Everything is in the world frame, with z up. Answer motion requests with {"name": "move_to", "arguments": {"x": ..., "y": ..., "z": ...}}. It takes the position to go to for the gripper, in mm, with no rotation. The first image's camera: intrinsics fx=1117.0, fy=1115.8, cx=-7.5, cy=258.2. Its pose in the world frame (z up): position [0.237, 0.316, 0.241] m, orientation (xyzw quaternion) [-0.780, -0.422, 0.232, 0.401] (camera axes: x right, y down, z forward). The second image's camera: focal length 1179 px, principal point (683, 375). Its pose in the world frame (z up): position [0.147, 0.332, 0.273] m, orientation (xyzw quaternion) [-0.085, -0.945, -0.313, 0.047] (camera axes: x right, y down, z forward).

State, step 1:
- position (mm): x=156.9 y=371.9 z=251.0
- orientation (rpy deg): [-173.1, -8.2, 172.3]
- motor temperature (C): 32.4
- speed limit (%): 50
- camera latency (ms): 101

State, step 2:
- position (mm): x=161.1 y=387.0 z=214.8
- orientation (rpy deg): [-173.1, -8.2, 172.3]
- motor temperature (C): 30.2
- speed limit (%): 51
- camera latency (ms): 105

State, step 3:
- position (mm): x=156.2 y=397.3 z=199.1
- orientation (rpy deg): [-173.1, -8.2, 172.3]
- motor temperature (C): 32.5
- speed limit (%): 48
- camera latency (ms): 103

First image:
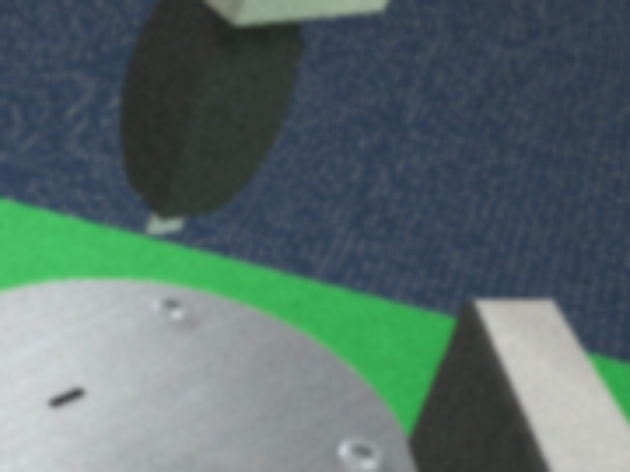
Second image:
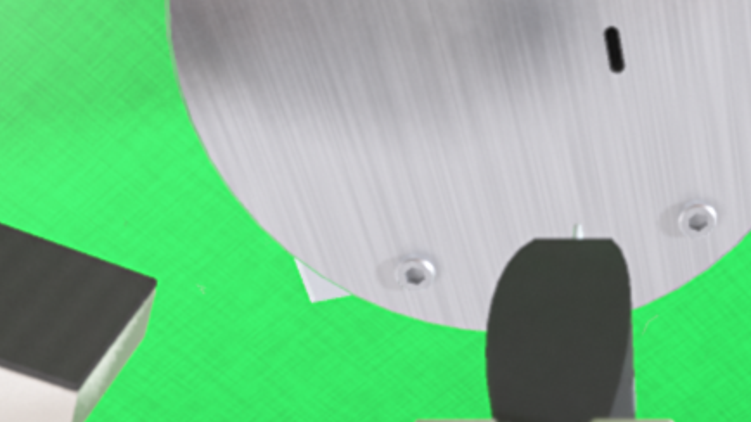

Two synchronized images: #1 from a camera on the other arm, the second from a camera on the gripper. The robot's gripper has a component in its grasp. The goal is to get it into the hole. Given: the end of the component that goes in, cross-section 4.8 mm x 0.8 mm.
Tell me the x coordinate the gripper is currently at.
156.2 mm
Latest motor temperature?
32.5 C
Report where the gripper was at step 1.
x=156.9 y=371.9 z=251.0
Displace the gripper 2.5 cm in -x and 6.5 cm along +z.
{"name": "move_to", "arguments": {"x": 131.2, "y": 397.3, "z": 264.1}}
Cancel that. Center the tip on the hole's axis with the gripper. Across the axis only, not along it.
{"name": "move_to", "arguments": {"x": 148.2, "y": 389.1, "z": 199.1}}
